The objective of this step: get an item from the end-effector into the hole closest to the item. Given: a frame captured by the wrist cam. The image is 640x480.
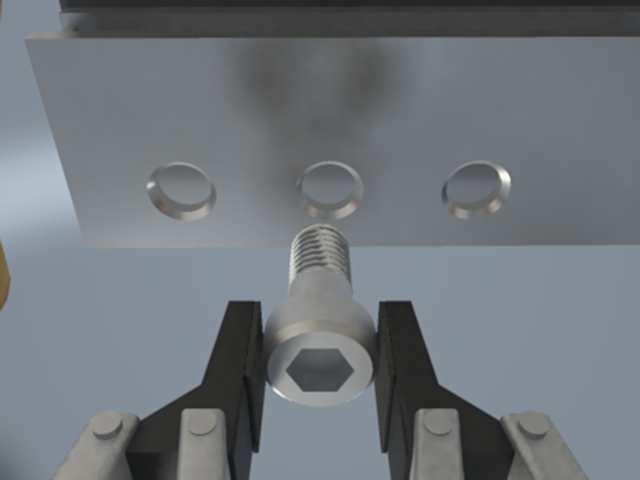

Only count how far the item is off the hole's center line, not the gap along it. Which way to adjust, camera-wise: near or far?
Near.
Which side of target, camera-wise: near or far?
Far.
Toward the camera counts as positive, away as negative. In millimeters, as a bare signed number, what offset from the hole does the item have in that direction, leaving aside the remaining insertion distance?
-1
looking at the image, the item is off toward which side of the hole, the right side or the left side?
the left side
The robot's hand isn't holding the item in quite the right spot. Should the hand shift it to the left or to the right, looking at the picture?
It should shift it to the right.
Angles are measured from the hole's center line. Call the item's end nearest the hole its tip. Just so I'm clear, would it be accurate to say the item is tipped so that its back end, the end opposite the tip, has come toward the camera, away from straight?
Yes
